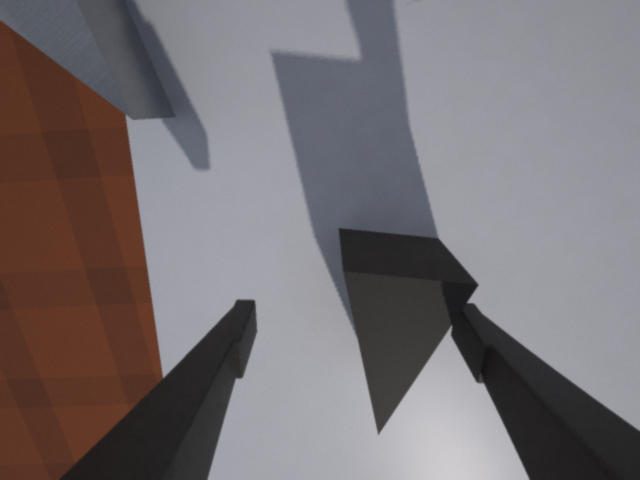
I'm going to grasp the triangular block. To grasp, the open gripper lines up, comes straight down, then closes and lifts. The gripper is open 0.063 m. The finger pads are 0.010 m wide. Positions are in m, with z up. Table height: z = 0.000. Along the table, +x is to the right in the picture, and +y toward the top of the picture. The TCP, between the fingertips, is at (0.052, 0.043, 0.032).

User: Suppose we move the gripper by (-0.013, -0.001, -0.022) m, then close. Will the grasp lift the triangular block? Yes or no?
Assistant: No

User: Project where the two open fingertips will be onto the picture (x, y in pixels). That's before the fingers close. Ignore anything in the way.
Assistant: (233, 286) and (399, 288)
